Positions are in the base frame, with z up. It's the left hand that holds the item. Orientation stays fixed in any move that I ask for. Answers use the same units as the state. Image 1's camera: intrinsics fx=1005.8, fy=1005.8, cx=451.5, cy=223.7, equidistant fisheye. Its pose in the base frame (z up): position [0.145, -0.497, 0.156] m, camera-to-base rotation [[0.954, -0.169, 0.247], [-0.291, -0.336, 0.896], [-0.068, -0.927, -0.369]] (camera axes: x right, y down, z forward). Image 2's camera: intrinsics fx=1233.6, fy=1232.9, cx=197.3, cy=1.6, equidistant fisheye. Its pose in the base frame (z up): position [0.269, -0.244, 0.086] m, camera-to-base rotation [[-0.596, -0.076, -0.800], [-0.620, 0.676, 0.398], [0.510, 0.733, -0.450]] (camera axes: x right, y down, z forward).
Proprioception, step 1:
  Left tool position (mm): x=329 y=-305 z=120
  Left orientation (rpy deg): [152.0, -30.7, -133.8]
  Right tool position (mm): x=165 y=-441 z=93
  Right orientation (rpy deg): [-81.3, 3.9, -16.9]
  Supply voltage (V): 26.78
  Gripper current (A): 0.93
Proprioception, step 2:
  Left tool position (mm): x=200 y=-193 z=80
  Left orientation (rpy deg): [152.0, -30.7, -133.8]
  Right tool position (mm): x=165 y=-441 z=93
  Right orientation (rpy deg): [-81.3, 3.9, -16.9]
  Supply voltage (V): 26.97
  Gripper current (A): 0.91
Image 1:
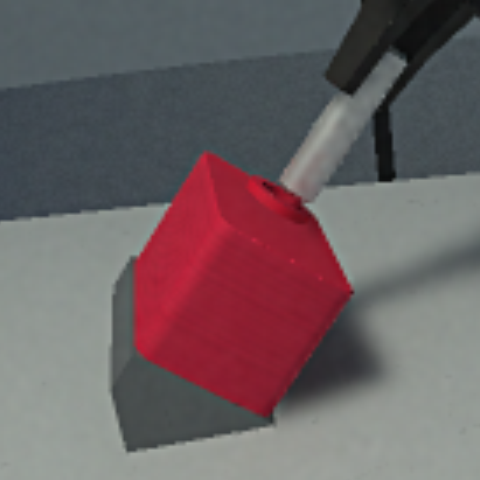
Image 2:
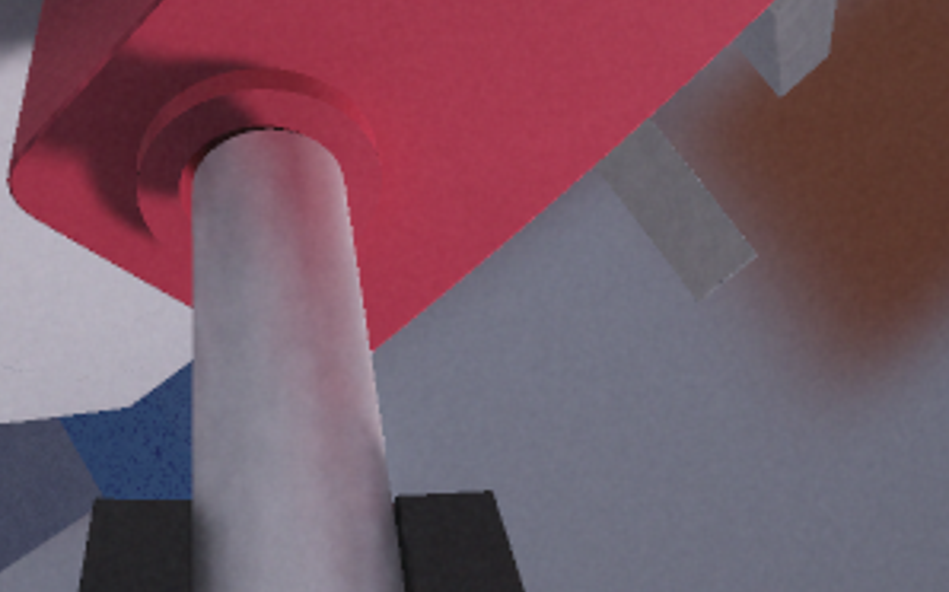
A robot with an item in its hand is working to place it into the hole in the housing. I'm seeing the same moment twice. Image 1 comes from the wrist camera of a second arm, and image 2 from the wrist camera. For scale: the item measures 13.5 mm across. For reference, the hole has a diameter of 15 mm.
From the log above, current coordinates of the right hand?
x=165 y=-441 z=93
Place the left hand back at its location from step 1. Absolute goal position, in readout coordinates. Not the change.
x=329 y=-305 z=120
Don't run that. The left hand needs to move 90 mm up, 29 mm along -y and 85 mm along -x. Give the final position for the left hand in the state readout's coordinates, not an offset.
x=115 y=-222 z=170
